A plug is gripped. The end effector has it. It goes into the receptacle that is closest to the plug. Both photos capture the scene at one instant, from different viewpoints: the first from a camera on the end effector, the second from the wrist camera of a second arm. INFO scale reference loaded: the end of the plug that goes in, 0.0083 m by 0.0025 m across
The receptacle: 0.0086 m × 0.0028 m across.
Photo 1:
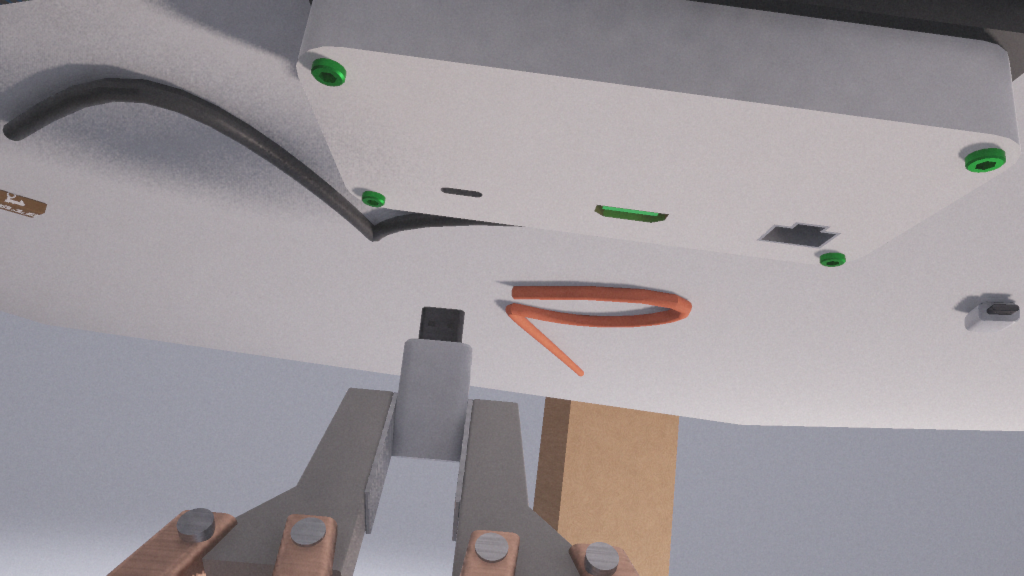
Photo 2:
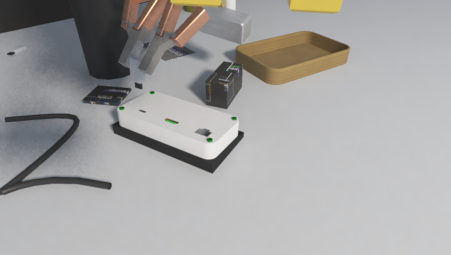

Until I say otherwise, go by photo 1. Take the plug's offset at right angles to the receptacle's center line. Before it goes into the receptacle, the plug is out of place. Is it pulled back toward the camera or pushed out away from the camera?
Pushed out
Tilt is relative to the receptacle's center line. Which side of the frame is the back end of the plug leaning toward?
Right
